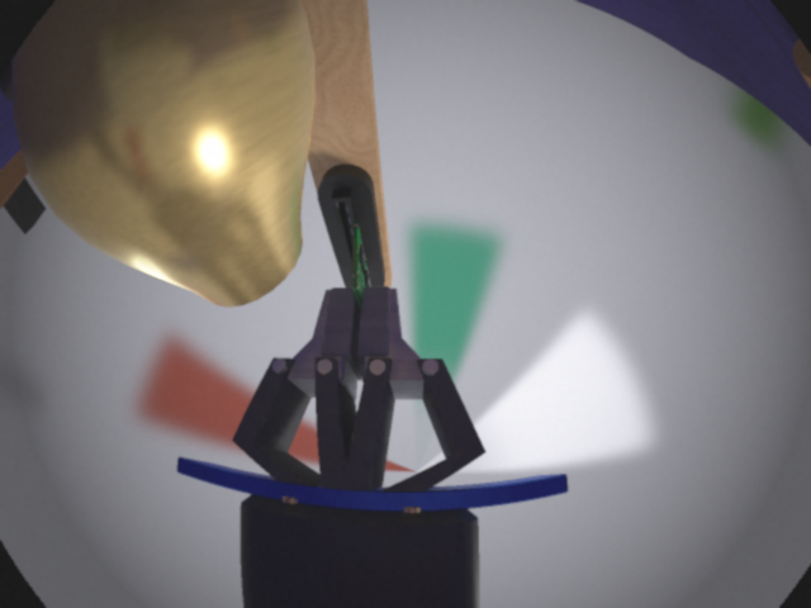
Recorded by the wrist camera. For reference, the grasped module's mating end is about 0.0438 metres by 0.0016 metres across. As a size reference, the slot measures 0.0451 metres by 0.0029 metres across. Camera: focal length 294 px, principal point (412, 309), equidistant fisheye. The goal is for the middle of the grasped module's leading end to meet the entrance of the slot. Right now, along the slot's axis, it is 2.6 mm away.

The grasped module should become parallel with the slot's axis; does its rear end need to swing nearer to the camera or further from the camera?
Further
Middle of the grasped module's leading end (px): (363, 258)
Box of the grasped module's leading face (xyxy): [353, 220, 371, 288]
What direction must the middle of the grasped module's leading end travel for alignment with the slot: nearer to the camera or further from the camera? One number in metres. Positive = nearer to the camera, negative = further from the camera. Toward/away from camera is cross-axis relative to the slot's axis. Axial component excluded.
0.005
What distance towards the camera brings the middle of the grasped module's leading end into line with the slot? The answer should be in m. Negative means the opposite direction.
0.005
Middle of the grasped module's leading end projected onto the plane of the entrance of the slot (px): (364, 254)
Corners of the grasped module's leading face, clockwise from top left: (353, 221), (357, 220), (371, 287), (368, 288)
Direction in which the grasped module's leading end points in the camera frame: [-0.12, -0.84, 0.53]
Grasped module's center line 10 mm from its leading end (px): (363, 276)
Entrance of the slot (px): (351, 244)
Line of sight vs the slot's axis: 46 degrees
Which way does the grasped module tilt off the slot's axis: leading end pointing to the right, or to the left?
Left
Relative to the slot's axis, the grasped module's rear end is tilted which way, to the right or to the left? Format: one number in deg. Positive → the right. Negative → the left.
6
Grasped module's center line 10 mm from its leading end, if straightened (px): (361, 276)
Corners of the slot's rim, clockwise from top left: (337, 203), (344, 202), (362, 276), (356, 276)
